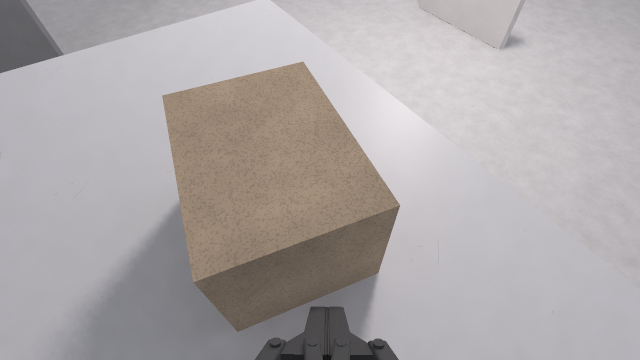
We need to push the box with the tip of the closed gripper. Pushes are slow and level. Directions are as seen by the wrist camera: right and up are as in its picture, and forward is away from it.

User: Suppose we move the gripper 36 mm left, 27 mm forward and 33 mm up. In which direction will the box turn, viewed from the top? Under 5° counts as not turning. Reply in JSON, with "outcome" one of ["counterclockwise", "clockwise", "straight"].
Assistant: {"outcome": "clockwise"}

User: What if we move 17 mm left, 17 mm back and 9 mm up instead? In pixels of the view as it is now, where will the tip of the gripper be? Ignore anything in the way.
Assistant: [288, 315]

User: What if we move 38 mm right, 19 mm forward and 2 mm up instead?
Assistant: [395, 300]
